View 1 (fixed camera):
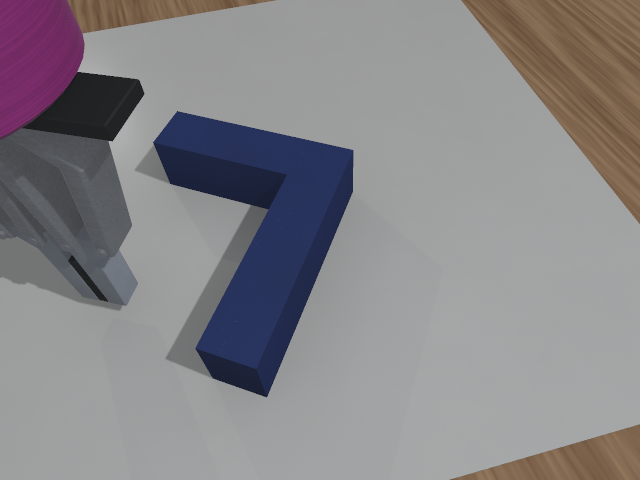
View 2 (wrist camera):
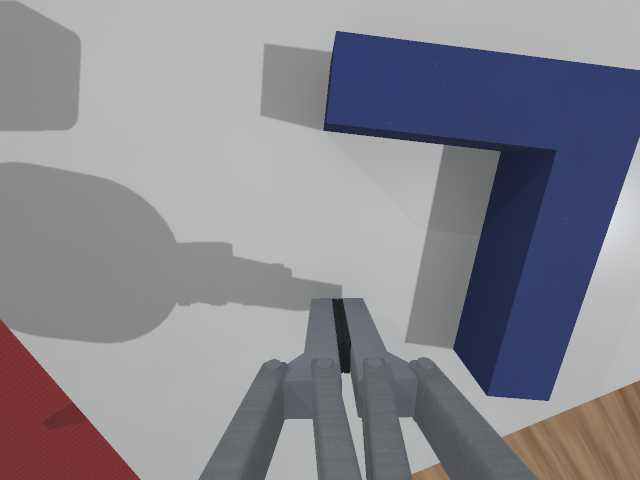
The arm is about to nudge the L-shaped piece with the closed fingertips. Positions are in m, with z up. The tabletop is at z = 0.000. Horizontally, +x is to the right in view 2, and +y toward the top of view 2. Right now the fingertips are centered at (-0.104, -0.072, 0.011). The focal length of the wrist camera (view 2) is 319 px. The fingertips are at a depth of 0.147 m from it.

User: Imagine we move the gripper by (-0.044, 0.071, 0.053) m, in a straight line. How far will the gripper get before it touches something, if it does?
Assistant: All the way
